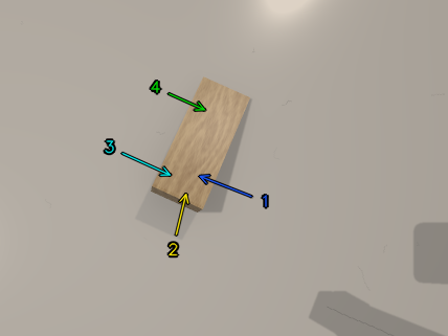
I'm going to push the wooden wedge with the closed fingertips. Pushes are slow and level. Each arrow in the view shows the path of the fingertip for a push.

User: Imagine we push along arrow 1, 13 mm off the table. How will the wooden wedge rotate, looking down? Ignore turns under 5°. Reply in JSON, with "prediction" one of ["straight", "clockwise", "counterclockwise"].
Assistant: {"prediction": "clockwise"}
